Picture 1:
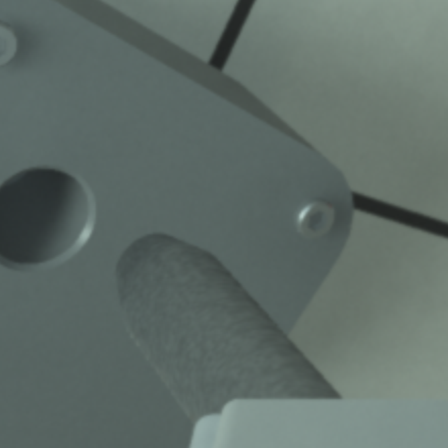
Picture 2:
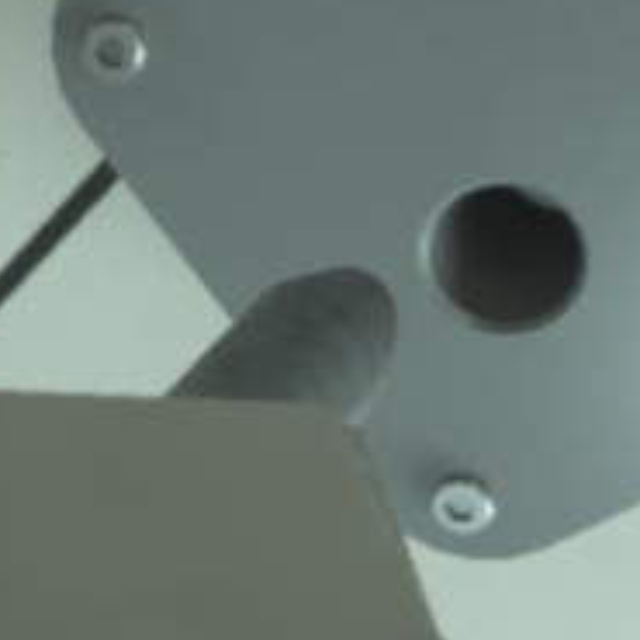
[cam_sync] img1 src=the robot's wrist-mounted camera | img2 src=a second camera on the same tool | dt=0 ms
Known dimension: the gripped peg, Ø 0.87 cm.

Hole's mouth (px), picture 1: [39, 219]
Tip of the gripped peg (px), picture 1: [149, 266]
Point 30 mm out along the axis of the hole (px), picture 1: [151, 407]
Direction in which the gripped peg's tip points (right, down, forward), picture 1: [-0.52, -0.29, 0.80]
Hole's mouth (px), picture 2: [501, 258]
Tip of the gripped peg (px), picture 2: [347, 315]
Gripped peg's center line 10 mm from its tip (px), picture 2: [283, 387]
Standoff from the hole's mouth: 11.9 mm
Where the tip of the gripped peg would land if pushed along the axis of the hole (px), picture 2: [406, 227]
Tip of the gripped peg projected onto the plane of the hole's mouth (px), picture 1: [106, 205]
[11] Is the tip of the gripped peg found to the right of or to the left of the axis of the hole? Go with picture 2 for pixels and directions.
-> Left
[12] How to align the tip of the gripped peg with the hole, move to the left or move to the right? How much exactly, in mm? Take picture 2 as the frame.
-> Right, 5.9 mm
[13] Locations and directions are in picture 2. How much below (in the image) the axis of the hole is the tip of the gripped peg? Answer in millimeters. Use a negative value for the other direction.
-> -0.5
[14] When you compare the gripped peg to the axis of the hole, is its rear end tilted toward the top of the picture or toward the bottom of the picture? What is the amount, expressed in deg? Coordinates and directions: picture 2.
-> Up, 3.0°
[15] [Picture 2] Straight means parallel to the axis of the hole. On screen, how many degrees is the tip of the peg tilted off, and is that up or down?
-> 3.0°, down
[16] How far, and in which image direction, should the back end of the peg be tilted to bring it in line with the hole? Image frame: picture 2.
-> 3.5° to the right
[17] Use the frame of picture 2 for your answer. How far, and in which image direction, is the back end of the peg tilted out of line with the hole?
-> 3.5° to the left
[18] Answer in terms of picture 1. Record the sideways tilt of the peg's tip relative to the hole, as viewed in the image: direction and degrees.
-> Left, 3.7°
